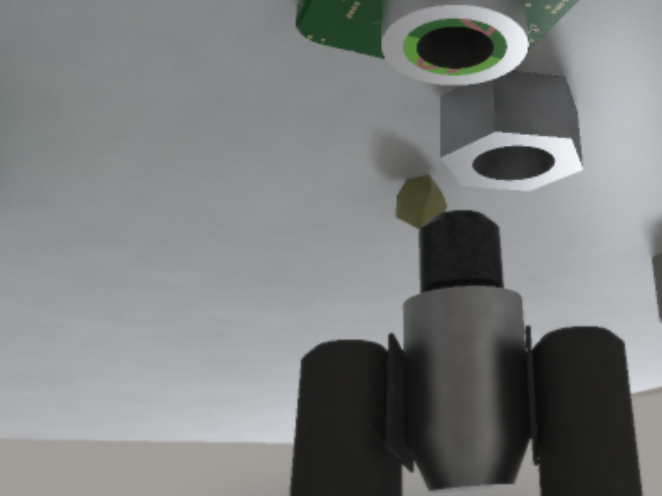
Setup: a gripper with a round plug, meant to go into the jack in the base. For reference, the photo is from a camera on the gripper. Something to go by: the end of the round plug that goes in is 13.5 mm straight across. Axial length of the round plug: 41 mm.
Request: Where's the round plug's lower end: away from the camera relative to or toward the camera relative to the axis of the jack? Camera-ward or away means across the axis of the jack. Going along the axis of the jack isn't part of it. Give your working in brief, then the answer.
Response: Tip at [458, 220], jack at [455, 48]
Gap along the axis ≈ 30.0 mm
Pushed straight in, it lands at [455, 66]
Its miss has a component of 17.9 px away from the camera
Scale that way ≈ 2.99 px/mm
Offset = 17.9 / 2.99 = 6.0 mm
Final answer: away
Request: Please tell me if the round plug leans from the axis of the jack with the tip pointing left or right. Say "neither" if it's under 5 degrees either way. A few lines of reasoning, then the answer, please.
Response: Tip at [458, 220]
30 mm back along its center line: [467, 407]
If it were straight, that would be at [462, 407]
The difference has a component of 5.3 px right
At about 6.65 px/mm, that's 5.3 / 6.65 = 0.8 mm
Its tail end leans asin(0.8 / 30) = 2° that way, so its tip points left
Final answer: neither
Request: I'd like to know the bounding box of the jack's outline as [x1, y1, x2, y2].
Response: [416, 26, 493, 68]
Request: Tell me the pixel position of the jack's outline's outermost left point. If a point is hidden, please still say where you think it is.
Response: [416, 48]
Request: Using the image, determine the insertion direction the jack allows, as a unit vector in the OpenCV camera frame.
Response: [-0.05, -0.90, 0.43]
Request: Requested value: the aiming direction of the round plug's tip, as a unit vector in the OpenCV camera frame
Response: [-0.08, -0.90, 0.43]
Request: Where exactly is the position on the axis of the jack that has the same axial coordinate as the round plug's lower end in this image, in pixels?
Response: [458, 207]
